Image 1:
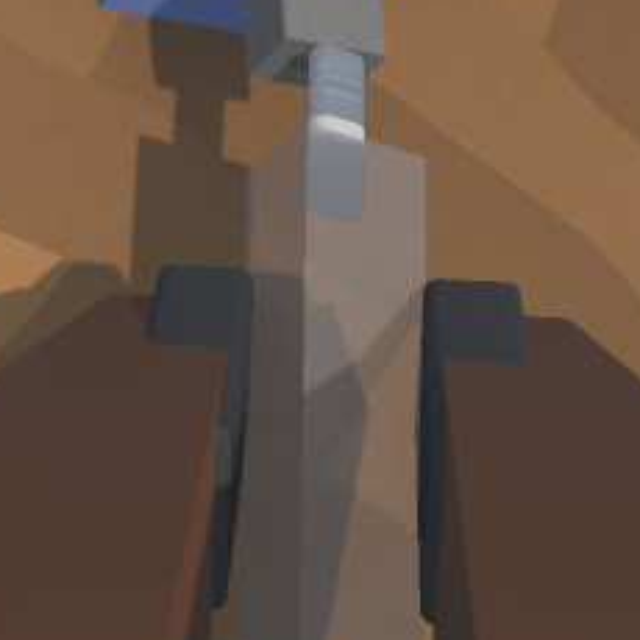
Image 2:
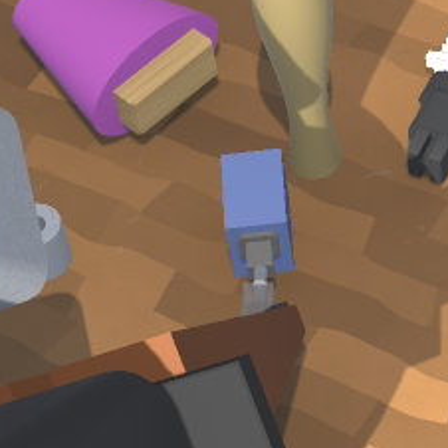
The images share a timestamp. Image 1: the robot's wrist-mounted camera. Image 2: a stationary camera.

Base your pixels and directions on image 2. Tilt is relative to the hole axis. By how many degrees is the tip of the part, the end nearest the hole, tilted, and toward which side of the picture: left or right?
6.3° to the right
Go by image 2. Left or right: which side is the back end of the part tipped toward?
Left
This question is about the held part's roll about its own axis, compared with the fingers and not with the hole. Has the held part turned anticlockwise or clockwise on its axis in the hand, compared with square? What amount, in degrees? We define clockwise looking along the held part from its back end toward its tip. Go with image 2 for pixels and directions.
clockwise, 29.8°
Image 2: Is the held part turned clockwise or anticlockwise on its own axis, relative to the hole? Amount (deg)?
clockwise, 3.3°
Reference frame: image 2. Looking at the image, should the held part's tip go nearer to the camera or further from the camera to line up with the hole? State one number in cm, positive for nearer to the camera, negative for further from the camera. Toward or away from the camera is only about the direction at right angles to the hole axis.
-0.20
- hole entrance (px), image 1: (317, 66)
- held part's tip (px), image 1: (336, 57)
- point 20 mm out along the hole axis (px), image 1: (342, 380)
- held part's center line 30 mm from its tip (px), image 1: (331, 538)
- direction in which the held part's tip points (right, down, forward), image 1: [0.05, -0.87, 0.49]
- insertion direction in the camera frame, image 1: [-0.04, -0.90, 0.43]
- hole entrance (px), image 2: (260, 272)
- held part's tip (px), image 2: (260, 268)
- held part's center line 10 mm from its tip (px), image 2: (258, 298)
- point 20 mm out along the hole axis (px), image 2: (264, 334)
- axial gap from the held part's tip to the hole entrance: 0.03 cm
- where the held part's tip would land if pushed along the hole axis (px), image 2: (260, 267)
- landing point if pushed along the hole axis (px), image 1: (336, 53)
